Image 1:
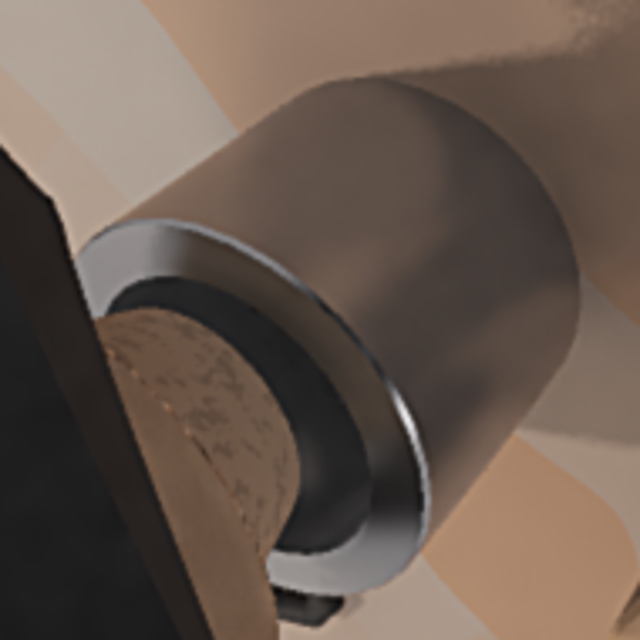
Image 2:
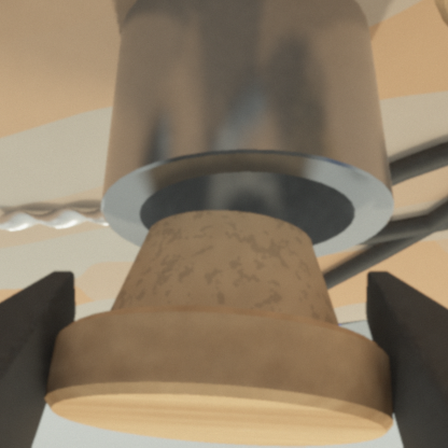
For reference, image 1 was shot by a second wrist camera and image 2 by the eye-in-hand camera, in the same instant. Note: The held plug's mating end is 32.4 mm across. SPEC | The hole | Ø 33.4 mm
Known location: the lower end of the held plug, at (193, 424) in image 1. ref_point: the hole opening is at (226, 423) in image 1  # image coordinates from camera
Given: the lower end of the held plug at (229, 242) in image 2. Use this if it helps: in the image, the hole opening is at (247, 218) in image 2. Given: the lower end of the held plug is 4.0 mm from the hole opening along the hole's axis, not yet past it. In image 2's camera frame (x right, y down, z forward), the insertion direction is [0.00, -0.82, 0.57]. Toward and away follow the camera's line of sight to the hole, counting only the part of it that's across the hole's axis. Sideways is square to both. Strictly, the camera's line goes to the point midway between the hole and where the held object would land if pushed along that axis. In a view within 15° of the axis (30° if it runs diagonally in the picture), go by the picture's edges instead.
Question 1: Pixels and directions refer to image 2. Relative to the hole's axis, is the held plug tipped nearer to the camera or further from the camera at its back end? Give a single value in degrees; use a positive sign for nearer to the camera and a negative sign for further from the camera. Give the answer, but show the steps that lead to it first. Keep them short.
If it were straight, the held plug would be seen about 70° from end-on
It's seen about 70° from end-on
Its back end leans 70 - 70 = 0°
So: 0

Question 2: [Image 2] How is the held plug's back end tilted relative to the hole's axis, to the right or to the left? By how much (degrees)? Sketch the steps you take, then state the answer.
Leading end at (229, 242)
20 mm back along its center line: (220, 386)
If it were straight, that would be at (229, 387)
The difference has a component of 8.8 px to the left
At about 7.4 px/mm, that's 8.8 / 7.4 = 1.2 mm
Its back end leans asin(1.2 / 20) = 3° that way, so its leading end points to the right
So: left, 3 degrees

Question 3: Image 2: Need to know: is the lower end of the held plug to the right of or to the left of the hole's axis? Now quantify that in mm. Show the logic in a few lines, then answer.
Leading end at (229, 242), hole at (247, 218)
Gap along the axis ≈ 4.0 mm
Pushed straight in, it lands at (229, 217)
Its miss has a component of 17.5 px to the left
Scale that way ≈ 6.43 px/mm
Offset = 17.5 / 6.43 = 2.7 mm
So: left, 2.7 mm

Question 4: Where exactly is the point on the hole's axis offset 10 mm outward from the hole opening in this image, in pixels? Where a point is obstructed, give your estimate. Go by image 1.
(159, 483)

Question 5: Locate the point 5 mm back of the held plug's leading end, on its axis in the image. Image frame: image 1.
(157, 451)

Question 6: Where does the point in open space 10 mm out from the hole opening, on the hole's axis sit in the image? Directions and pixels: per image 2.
(247, 283)

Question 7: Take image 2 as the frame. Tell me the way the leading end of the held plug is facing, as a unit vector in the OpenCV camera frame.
[0.06, -0.82, 0.57]

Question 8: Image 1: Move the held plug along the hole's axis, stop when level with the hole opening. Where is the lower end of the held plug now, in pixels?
(219, 401)
